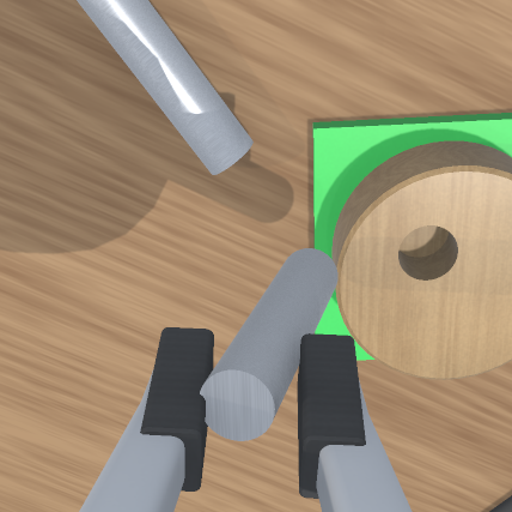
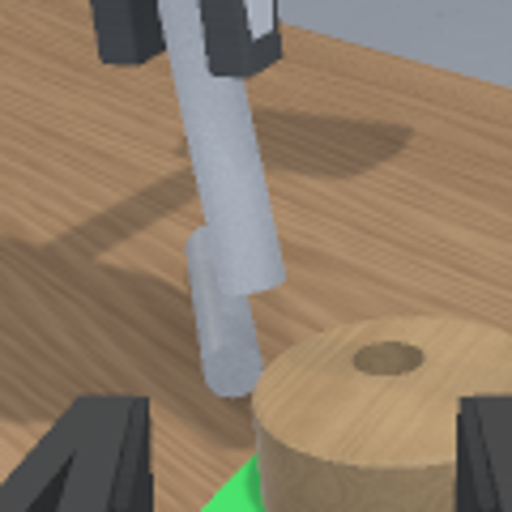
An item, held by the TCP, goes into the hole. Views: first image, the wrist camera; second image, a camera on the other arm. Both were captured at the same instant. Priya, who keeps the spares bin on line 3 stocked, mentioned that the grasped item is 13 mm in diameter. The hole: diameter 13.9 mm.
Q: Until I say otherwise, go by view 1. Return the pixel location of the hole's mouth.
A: (428, 253)
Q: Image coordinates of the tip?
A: (309, 275)
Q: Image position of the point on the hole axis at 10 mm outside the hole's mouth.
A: (433, 270)
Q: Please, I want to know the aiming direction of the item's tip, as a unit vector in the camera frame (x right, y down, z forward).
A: [0.27, -0.42, 0.86]
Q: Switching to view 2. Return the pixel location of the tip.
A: (253, 285)
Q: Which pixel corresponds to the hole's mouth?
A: (388, 358)
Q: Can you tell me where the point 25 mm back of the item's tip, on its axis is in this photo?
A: (226, 161)
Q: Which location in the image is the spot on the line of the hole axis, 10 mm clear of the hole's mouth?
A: (384, 310)
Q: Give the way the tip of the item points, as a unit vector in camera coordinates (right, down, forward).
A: [0.21, 0.97, 0.11]
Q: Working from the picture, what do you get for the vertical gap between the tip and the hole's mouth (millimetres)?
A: 11.3
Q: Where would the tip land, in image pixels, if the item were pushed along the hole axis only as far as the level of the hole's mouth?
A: (258, 337)
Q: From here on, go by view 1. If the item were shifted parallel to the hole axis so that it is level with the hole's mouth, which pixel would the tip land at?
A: (308, 256)
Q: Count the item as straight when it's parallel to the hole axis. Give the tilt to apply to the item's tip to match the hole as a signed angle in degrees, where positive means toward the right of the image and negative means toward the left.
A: -10°
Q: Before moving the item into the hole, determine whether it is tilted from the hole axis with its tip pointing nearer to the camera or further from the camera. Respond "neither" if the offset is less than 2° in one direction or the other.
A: Further
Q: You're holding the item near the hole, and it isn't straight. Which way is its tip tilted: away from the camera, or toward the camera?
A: away
